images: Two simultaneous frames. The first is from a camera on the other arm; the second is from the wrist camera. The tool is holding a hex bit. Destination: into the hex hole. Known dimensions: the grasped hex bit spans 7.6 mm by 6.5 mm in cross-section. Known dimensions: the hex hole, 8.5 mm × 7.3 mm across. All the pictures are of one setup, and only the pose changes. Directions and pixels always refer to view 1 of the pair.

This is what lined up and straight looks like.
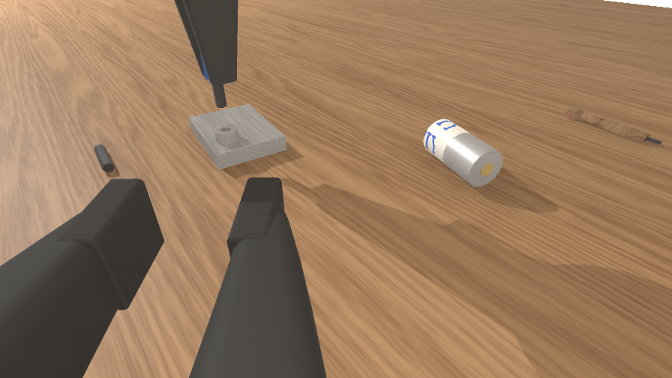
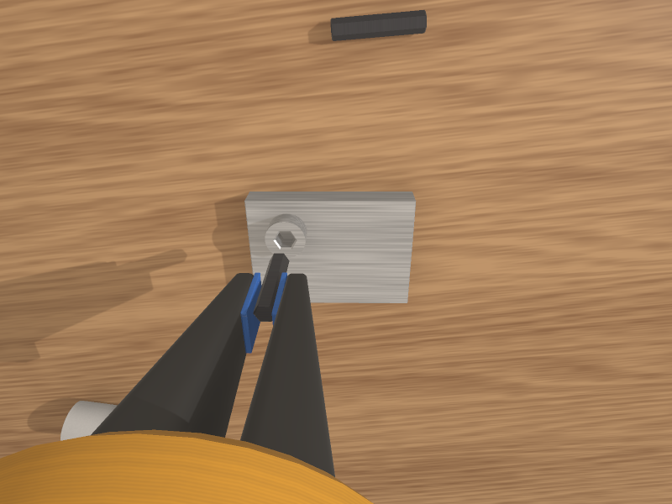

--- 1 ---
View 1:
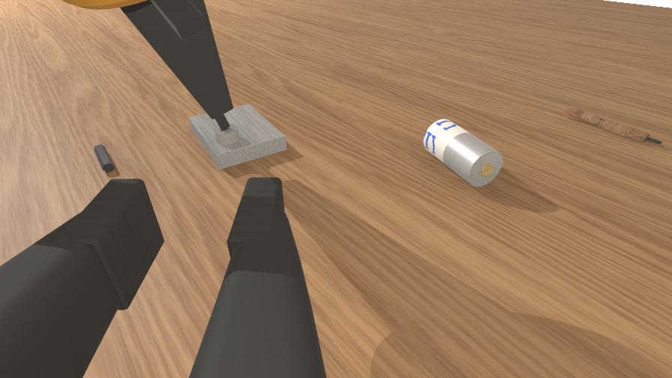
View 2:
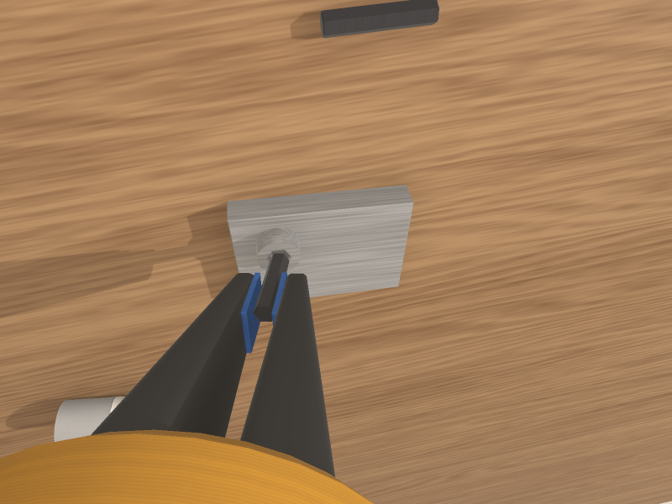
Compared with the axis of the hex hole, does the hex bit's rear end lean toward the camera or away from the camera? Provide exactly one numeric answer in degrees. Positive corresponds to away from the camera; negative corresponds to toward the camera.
-15
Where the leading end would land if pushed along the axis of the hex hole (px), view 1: [225, 128]

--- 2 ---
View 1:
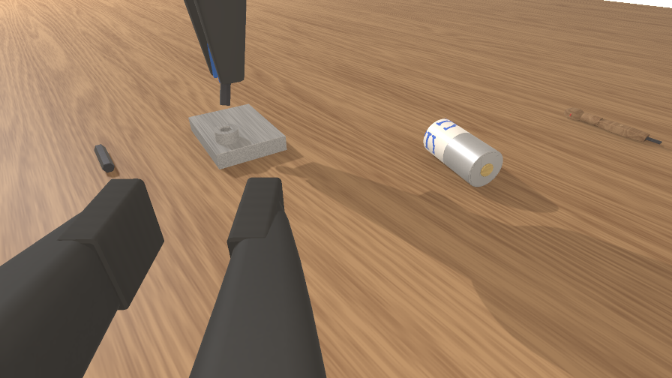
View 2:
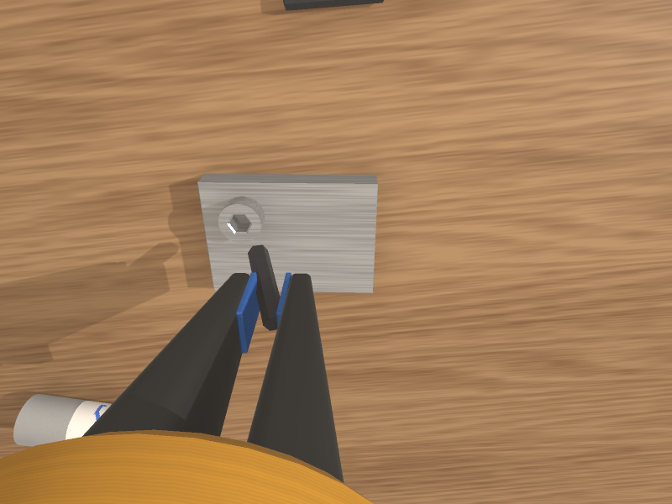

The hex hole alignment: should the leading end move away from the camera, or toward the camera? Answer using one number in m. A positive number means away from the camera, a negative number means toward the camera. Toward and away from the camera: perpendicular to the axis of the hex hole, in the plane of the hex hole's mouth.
-0.010

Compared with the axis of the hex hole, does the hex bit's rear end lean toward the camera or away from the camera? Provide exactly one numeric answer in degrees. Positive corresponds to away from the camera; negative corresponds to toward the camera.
+22
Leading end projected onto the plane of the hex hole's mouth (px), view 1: [228, 122]

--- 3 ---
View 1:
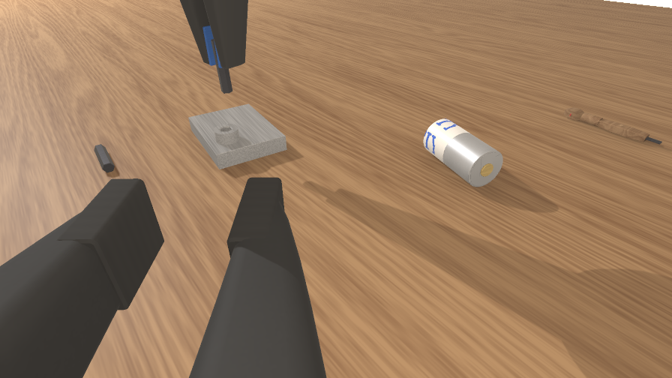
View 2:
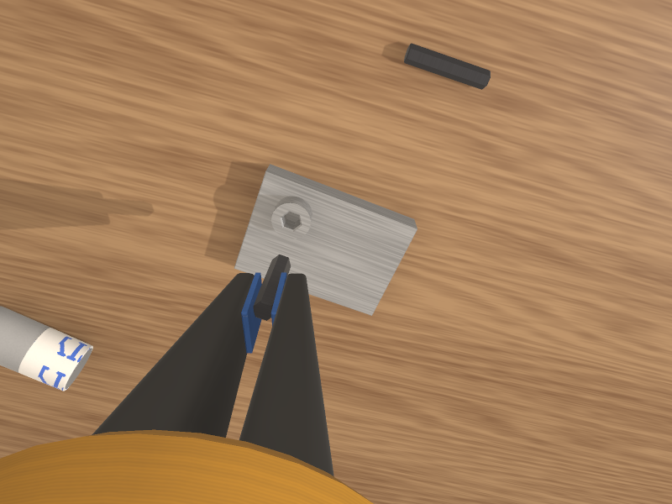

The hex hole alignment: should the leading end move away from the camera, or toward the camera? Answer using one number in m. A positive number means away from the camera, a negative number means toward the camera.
-0.003

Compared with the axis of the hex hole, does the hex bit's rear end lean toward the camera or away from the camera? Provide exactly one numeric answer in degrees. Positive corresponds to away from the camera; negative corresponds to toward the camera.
-2
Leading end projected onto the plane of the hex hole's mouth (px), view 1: [233, 126]

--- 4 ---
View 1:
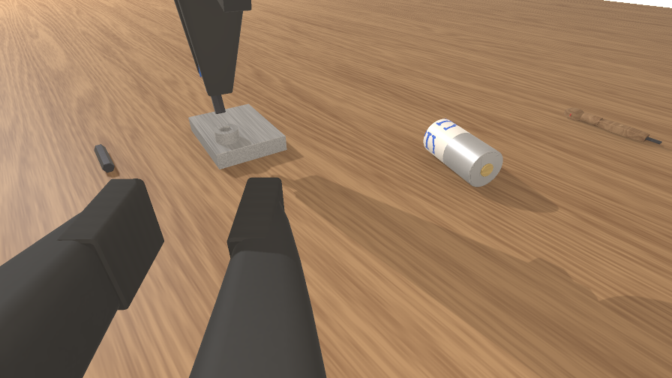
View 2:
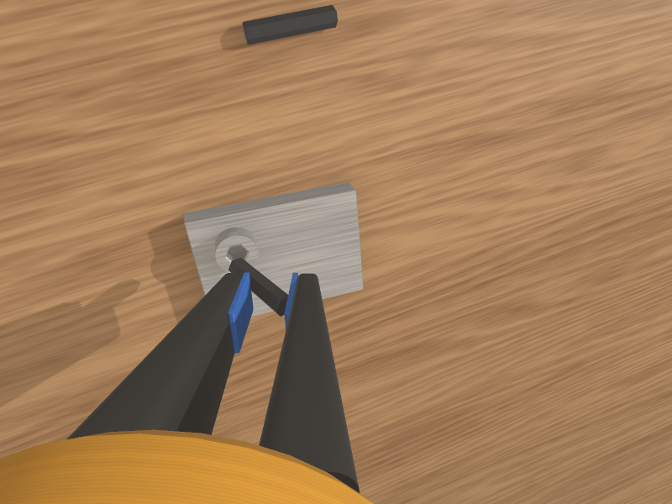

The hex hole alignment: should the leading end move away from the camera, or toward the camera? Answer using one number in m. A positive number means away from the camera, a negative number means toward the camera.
+0.001

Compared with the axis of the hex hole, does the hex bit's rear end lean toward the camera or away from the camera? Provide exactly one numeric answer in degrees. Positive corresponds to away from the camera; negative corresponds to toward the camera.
+21
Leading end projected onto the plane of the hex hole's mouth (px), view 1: [223, 129]
